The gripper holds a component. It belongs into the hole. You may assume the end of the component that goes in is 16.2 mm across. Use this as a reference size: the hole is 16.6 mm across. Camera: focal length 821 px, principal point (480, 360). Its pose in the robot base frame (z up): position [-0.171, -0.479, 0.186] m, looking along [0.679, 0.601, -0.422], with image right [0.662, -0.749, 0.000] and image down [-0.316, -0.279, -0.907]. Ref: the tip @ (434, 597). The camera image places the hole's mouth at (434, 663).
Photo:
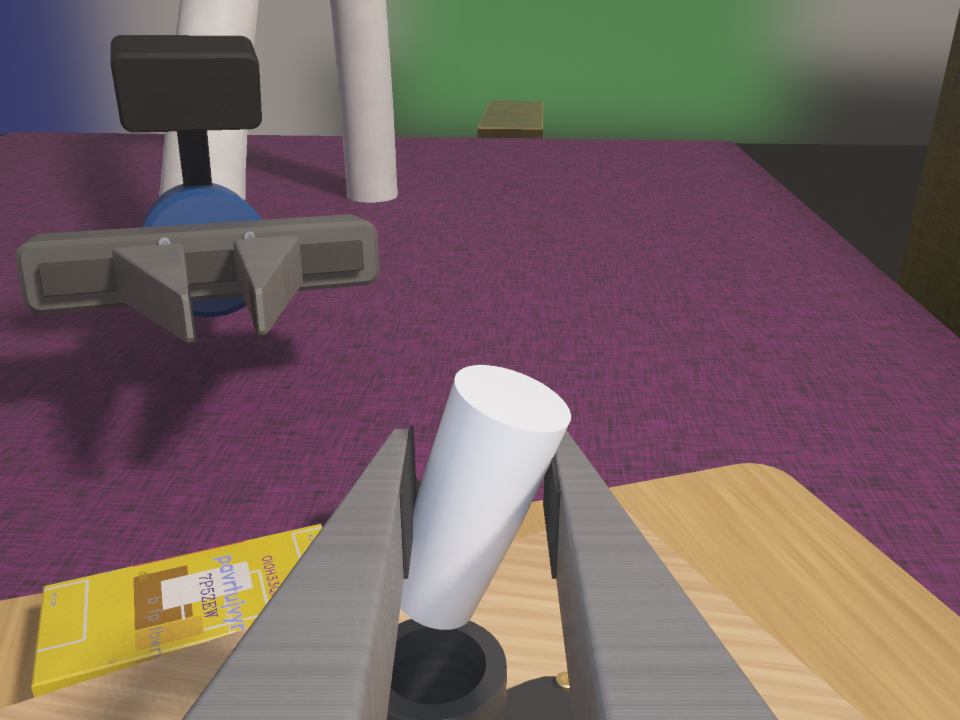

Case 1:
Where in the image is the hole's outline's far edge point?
(433, 626)
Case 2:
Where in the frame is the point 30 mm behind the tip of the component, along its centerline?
(495, 442)
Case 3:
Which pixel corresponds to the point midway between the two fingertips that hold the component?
(479, 466)
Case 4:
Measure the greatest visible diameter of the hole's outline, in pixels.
103 px
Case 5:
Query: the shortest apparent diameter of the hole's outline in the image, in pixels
77 px
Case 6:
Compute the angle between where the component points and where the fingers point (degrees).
90°
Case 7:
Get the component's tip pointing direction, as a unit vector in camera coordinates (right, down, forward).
[-0.32, 0.86, 0.40]
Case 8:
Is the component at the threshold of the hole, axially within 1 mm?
no
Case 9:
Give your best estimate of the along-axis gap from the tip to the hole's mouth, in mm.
12 mm
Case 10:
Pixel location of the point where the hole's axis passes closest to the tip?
(433, 607)
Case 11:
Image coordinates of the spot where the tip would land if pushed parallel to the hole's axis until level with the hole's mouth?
(435, 652)
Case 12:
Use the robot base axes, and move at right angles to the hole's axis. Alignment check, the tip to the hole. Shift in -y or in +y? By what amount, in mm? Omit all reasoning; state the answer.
-y, 2 mm
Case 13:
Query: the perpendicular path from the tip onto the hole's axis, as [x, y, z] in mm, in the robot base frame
[-1.8, -1.5, 0.0]
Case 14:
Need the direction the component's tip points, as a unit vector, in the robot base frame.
[-0.21, 0.24, -0.95]
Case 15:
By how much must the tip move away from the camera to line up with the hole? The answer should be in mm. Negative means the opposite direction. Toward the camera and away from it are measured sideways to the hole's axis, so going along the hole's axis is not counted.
-2
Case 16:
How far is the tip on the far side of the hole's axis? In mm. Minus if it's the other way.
2
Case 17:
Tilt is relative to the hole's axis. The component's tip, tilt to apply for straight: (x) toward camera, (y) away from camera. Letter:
x
